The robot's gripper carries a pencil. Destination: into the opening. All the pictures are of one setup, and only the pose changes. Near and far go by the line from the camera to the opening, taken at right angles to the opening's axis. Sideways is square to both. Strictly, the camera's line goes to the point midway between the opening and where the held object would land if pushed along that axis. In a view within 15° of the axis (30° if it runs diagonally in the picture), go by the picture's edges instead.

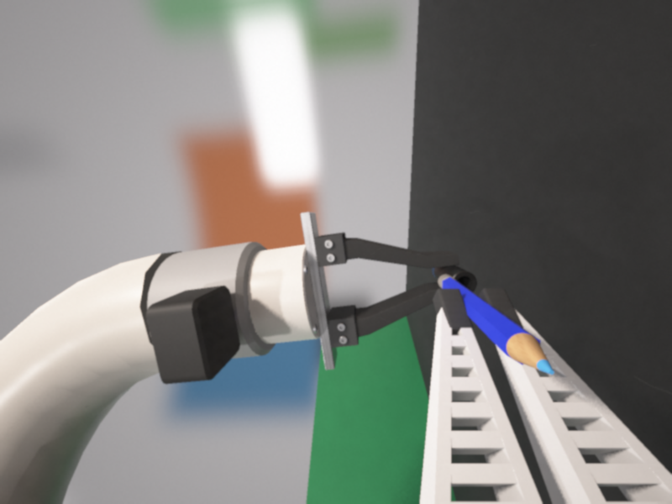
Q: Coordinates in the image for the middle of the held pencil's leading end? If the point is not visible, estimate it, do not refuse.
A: (445, 281)

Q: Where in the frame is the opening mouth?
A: (464, 283)

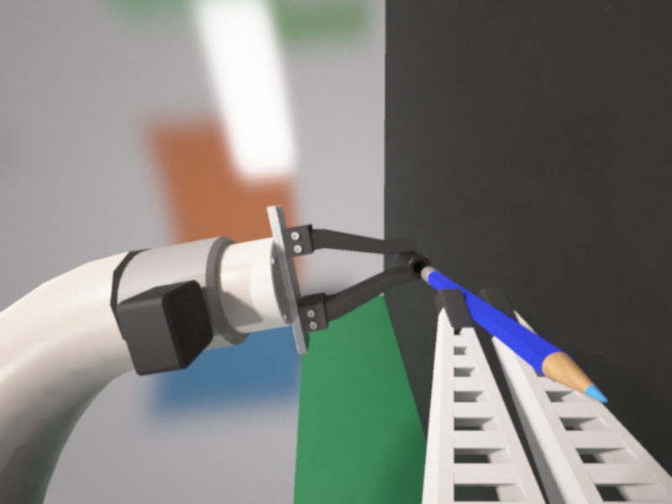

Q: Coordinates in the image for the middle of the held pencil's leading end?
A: (428, 273)

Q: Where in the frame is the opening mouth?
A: (419, 267)

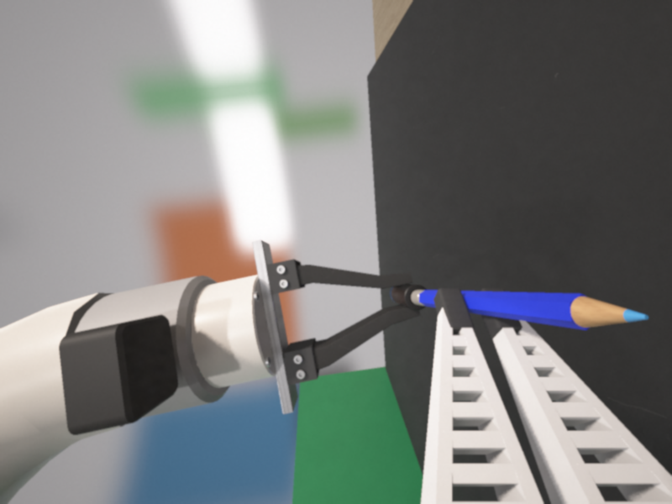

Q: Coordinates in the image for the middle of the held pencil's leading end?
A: (417, 297)

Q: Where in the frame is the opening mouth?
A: (417, 297)

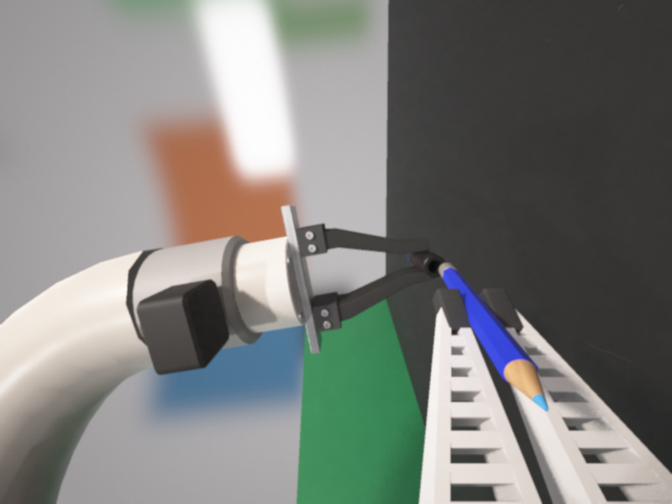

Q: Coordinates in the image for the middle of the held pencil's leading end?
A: (446, 269)

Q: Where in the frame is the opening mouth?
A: (435, 266)

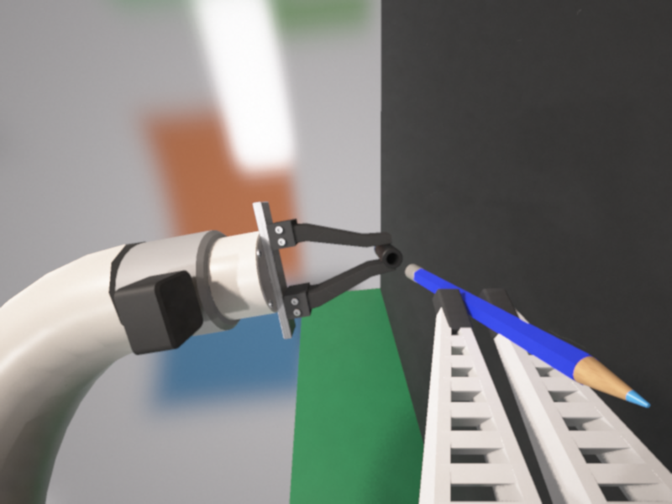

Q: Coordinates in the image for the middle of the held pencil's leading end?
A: (411, 270)

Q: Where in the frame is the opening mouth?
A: (392, 258)

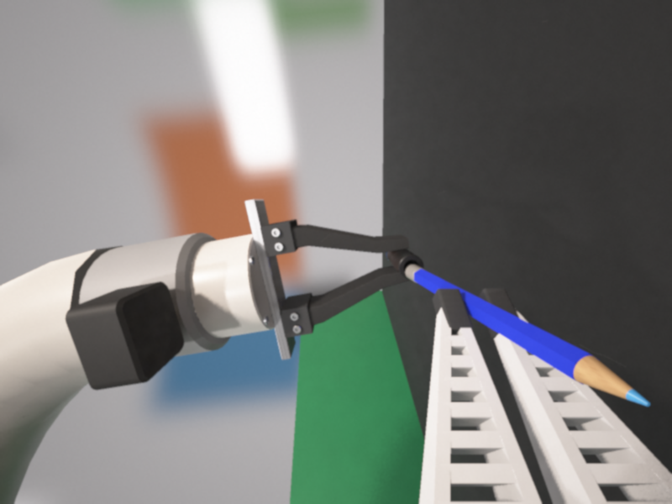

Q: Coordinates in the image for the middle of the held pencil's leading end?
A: (411, 271)

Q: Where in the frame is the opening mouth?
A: (411, 267)

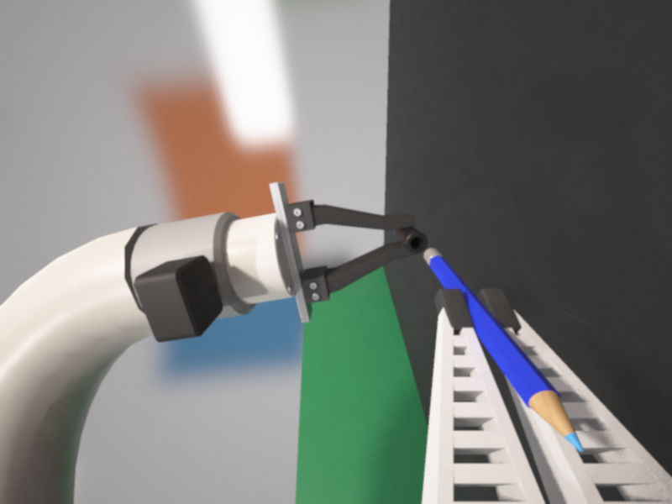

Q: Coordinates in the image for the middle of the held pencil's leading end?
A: (430, 254)

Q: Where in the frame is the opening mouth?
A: (417, 242)

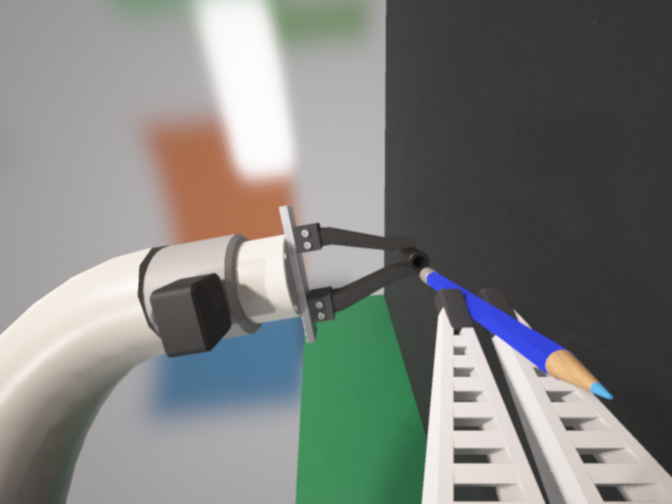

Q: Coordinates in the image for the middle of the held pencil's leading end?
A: (426, 274)

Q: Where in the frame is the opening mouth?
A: (419, 261)
